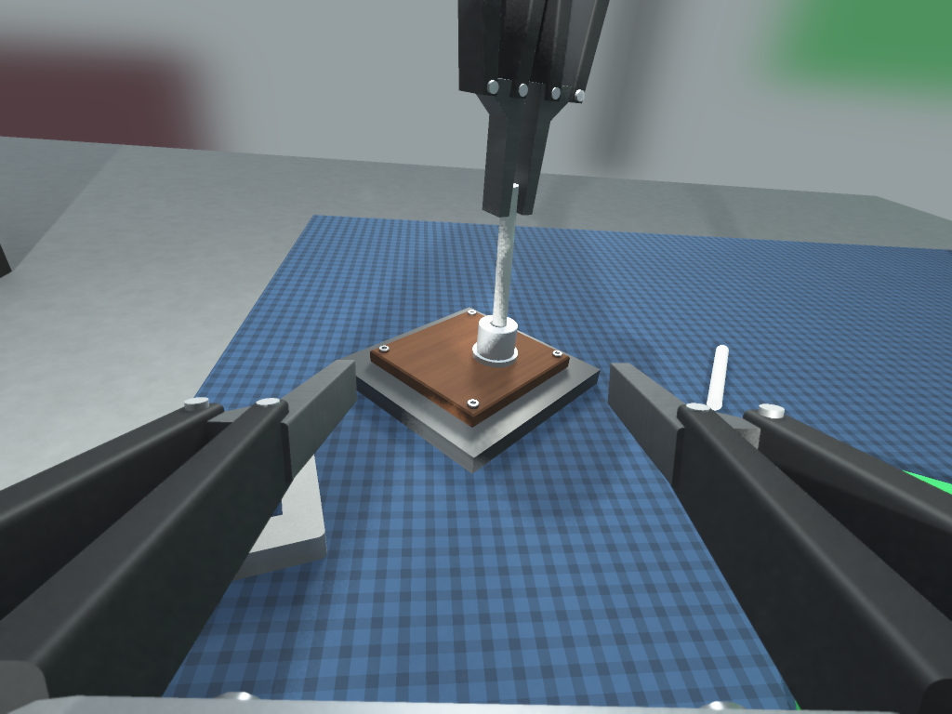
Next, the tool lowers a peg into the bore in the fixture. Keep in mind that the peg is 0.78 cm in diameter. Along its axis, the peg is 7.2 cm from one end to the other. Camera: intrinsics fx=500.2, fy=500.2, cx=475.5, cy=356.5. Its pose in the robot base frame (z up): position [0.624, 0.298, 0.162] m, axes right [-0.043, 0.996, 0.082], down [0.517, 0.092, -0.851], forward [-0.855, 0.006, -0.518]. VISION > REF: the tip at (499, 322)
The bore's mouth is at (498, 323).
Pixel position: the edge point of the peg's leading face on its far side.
(500, 318)
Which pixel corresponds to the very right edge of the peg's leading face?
(506, 322)
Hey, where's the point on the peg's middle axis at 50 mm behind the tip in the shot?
(506, 231)
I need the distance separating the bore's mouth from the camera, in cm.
27.2 cm
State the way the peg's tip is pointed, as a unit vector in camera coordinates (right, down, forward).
[-0.04, 0.84, 0.54]
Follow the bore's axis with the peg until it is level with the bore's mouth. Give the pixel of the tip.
(499, 324)
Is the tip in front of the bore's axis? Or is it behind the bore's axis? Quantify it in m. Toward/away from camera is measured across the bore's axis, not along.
In front, 0.001 m
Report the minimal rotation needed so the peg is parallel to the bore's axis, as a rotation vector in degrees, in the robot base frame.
[-2, -2, 0]
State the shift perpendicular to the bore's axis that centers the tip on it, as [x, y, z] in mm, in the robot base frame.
[-0.5, -0.5, 0.0]
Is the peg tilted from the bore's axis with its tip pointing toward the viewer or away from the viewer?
Away
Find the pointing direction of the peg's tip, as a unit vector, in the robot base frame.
[-0.03, 0.04, -1.00]
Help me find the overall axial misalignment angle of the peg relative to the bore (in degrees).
3 degrees
